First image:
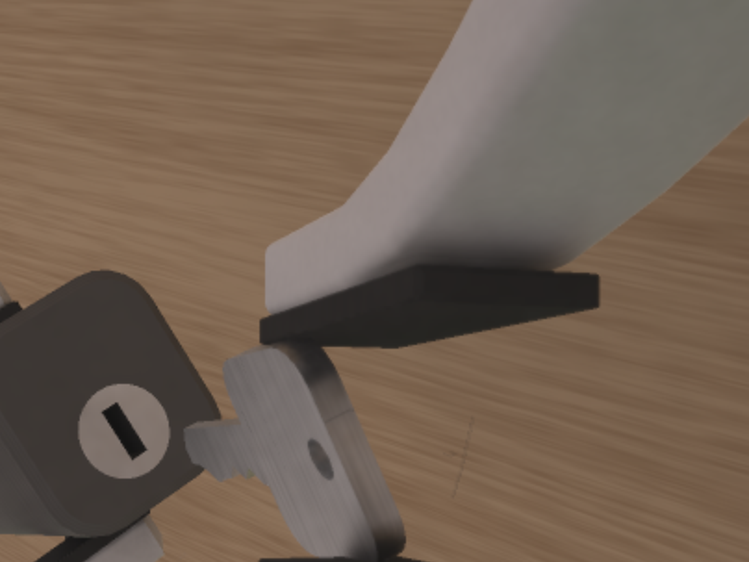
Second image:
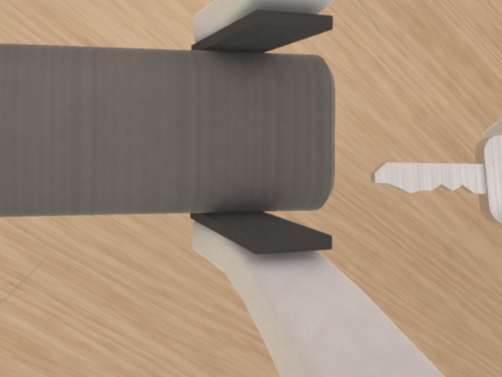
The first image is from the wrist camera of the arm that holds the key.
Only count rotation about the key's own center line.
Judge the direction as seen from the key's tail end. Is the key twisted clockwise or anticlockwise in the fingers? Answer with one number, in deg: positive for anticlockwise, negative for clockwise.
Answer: 26
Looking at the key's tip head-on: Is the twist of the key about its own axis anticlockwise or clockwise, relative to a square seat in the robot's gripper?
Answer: clockwise
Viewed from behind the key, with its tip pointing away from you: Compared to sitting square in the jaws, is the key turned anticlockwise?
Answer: yes
